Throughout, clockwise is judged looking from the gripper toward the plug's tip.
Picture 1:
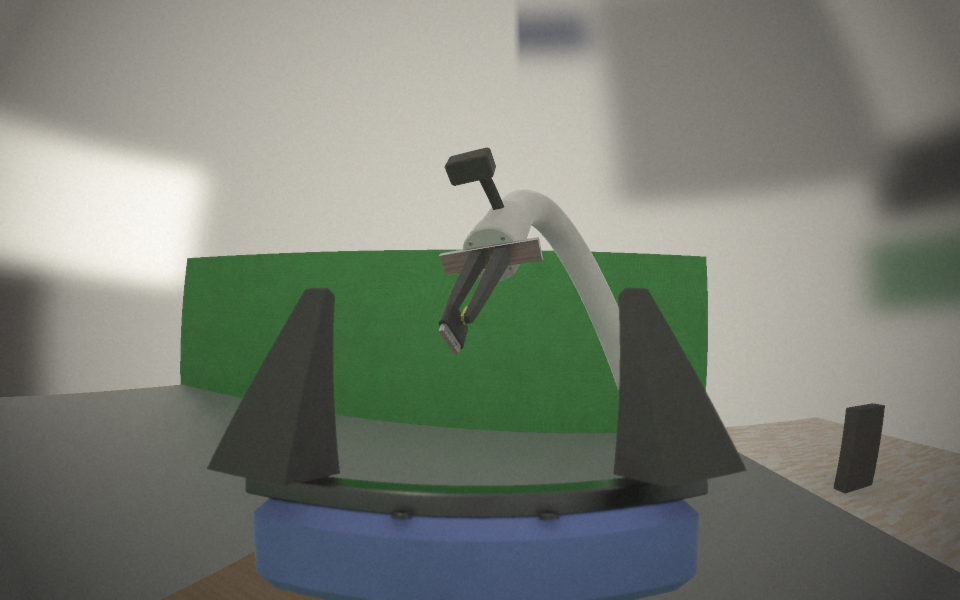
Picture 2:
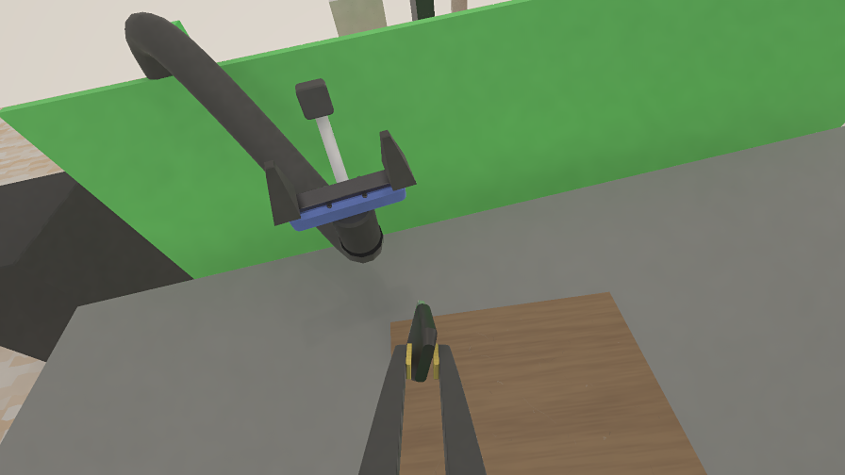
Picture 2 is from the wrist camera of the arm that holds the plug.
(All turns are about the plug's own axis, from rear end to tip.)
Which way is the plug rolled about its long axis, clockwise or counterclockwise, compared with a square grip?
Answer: clockwise

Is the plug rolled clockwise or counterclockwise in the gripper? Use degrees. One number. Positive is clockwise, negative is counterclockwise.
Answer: 13.8

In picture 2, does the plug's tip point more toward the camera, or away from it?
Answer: away
